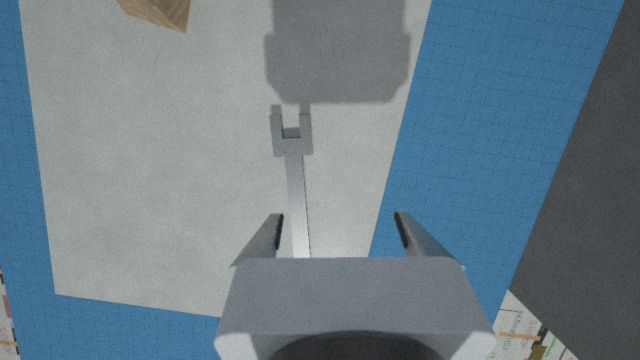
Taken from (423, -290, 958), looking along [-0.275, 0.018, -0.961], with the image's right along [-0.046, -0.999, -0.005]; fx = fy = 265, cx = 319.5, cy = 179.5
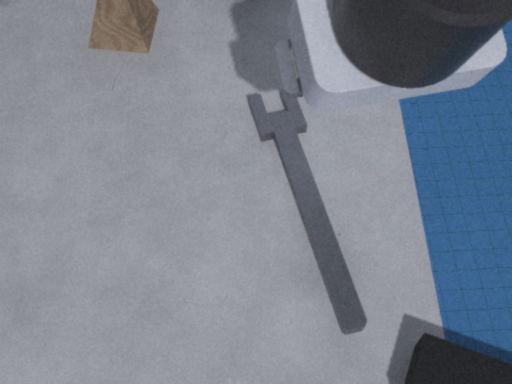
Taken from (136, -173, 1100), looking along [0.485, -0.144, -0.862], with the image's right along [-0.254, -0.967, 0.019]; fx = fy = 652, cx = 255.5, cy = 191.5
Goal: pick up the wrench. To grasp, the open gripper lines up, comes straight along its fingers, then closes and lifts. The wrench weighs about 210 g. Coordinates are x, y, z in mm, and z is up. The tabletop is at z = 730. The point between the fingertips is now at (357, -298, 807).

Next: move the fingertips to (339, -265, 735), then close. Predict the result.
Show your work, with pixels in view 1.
Open fingertips: (259, 203) and (334, 202)
Their height above the table: 5 mm
Way in: clear.
The fingers overlap it by 4 mm from their tips.
Width at the pads: 14 mm
Once gripped, the pads press on it head-on.
Weight: about 210 g
Center of mass: (298, 206)
The pads can hold that.
Answer: It's held firmly, and lifts cleanly.
